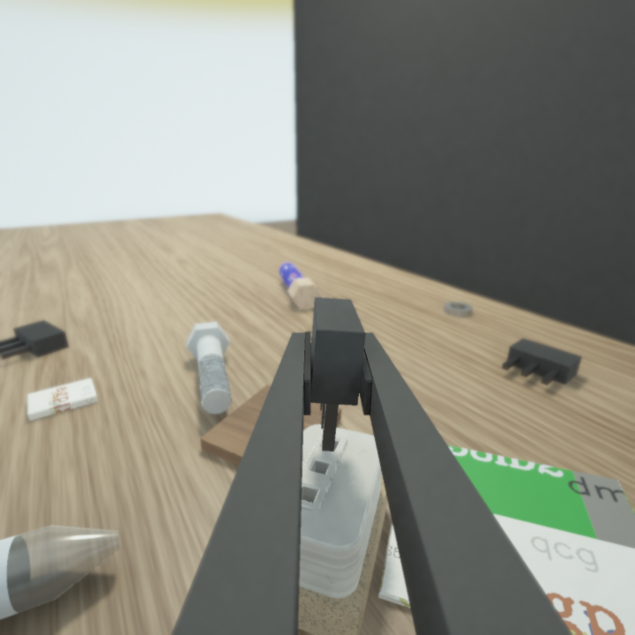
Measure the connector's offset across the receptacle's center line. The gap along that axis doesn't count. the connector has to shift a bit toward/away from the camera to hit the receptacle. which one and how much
toward, 5.2 mm
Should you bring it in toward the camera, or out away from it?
In toward the camera
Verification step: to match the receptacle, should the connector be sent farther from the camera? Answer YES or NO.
NO
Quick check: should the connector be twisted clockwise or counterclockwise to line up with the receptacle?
clockwise
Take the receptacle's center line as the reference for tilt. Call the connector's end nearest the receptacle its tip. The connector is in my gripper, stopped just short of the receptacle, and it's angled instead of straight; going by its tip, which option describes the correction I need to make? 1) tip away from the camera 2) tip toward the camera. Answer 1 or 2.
1
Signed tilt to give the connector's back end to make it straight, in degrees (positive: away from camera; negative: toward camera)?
-6°
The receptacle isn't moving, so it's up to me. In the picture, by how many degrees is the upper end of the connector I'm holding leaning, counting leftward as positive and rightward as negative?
-4°
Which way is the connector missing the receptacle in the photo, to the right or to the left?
It's missing it to the right.
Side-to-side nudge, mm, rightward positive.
-1.9 mm
